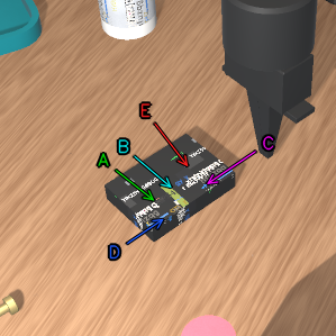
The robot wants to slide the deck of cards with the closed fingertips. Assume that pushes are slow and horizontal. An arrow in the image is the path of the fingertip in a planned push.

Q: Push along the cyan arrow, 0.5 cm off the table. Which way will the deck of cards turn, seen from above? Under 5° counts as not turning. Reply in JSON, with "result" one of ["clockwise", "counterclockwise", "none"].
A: {"result": "none"}
